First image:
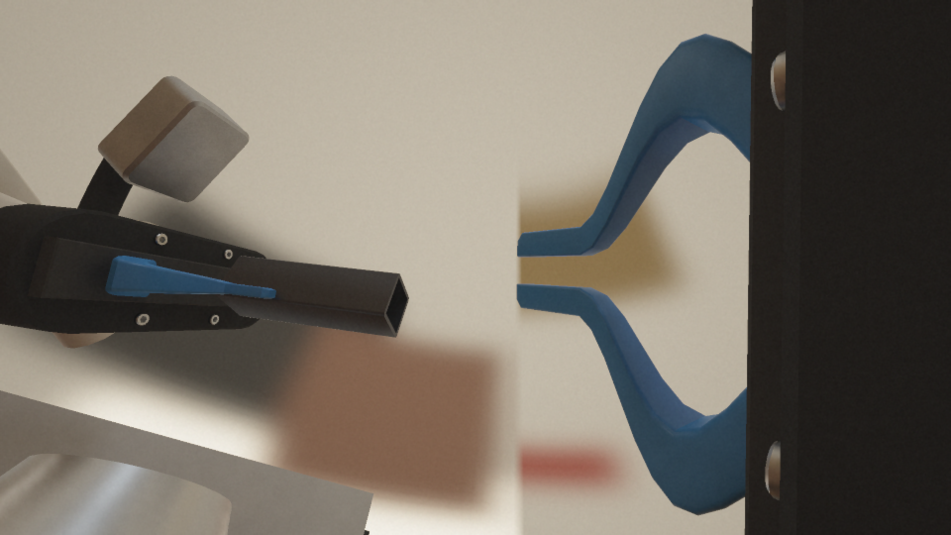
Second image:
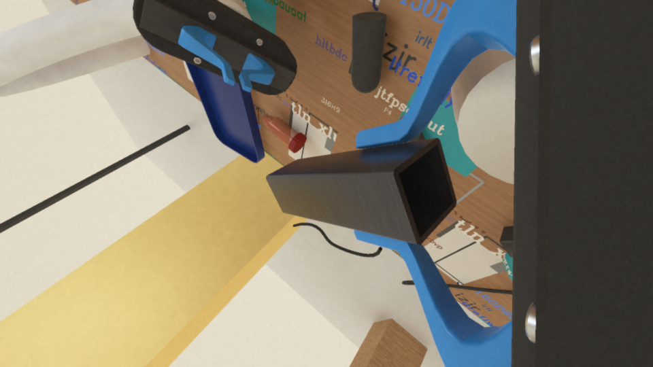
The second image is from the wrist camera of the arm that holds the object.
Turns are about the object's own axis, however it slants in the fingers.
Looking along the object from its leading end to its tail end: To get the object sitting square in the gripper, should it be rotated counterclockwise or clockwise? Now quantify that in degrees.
Counterclockwise, 29°

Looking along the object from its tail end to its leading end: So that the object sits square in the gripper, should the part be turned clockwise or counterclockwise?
Clockwise

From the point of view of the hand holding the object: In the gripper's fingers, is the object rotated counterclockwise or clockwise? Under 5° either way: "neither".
Counterclockwise
